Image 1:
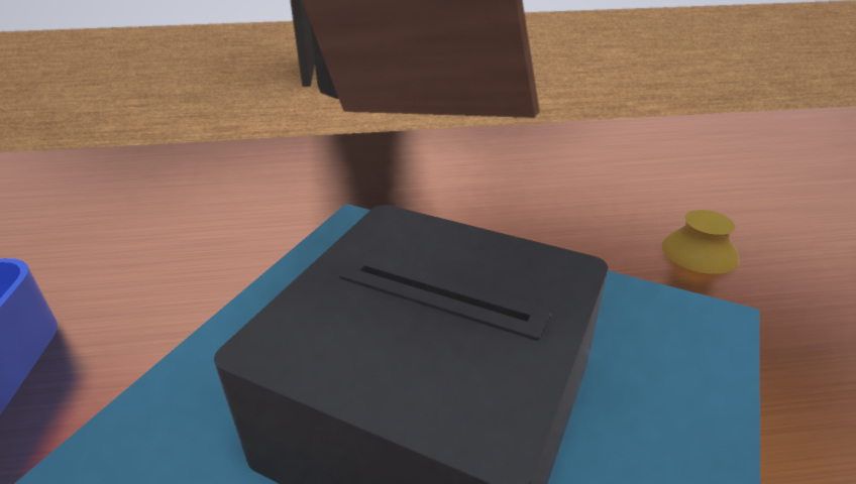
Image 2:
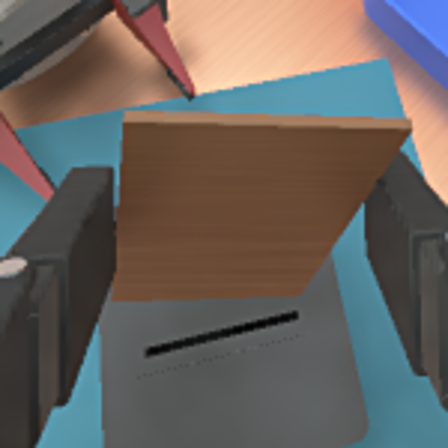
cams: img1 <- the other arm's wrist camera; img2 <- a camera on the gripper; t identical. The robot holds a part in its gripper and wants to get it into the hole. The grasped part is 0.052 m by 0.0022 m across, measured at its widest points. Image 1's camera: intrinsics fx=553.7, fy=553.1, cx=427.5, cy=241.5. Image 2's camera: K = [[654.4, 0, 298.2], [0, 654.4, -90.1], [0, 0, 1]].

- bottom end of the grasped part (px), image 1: [430, 112]
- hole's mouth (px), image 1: [440, 291]
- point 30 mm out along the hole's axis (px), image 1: [440, 201]
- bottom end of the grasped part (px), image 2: [208, 294]
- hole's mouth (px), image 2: [222, 333]
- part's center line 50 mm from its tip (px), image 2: [235, 224]
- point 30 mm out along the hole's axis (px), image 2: [217, 326]
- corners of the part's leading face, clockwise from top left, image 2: [111, 293], [299, 287], [300, 296], [110, 302]
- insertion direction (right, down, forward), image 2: [-0.04, 0.60, 0.80]
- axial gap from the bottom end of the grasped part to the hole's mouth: 55.7 mm
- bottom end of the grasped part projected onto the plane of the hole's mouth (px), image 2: [220, 314]
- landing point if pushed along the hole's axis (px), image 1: [431, 303]
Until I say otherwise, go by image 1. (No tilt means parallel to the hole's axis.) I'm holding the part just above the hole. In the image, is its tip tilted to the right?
Yes
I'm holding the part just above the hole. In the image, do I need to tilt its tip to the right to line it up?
No
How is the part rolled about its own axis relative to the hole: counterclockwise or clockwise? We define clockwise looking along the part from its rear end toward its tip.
clockwise
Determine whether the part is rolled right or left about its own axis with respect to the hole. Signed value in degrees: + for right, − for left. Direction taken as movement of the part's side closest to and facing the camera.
-8
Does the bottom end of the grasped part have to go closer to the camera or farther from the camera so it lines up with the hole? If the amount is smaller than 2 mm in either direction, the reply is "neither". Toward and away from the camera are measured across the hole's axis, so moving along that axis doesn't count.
farther
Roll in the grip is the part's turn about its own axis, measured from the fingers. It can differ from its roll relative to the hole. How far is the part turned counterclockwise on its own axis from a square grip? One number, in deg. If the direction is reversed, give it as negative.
0
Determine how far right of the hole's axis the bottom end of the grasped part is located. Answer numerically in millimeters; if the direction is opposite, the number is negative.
-2.4
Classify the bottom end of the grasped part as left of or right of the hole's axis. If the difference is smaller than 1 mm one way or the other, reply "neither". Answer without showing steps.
left
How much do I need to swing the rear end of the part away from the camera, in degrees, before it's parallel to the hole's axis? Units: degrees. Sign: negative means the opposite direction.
2
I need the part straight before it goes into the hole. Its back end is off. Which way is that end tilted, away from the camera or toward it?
Toward the camera.
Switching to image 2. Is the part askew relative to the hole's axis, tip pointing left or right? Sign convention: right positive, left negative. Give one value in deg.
-10
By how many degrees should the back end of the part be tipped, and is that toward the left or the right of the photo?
10°, toward the left.
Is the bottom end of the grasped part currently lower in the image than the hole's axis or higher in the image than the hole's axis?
higher
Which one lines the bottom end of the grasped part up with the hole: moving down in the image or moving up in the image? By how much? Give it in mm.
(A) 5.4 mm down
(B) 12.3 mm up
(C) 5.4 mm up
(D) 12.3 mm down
A
